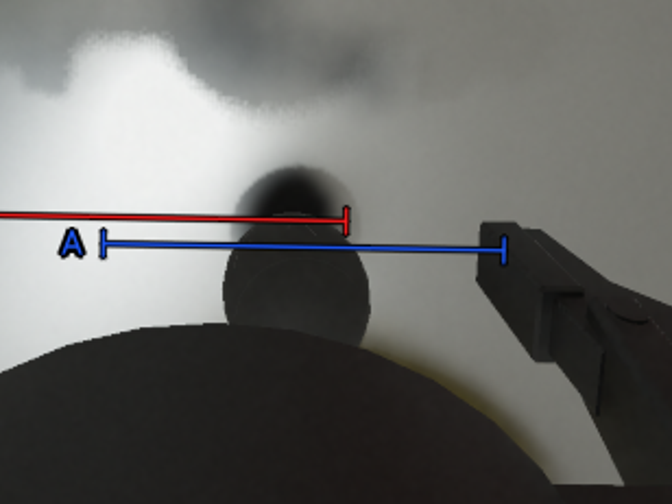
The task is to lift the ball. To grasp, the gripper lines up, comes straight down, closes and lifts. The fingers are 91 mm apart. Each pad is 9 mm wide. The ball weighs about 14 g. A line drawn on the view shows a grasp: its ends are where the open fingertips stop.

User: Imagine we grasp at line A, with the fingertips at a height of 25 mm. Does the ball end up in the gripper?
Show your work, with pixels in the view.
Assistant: Open fingertips: [103, 243] and [504, 250]
Way in: clear.
The fingers overlap it by 6 mm from their tips.
They meet a corner or a slope.
That's too steep for friction to hold.
Answer: No
